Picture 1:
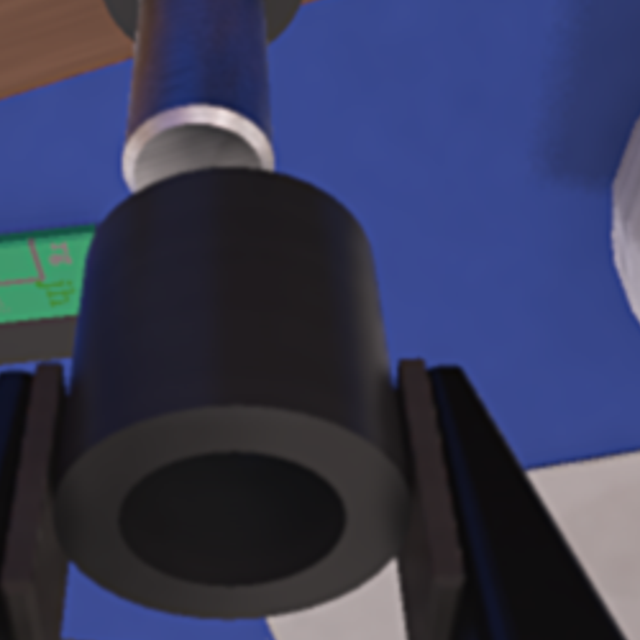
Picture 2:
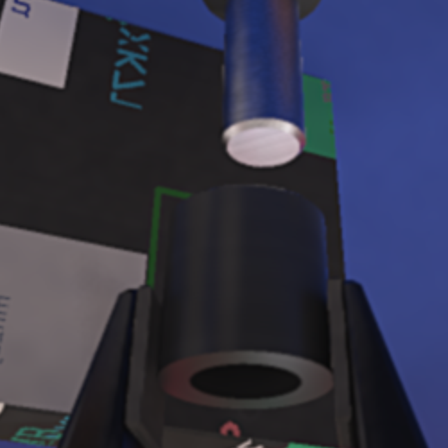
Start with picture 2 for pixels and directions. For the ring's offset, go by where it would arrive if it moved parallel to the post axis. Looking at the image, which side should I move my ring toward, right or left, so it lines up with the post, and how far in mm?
Right, 2.4 mm
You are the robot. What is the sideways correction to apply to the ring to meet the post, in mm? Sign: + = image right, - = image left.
+2.4 mm
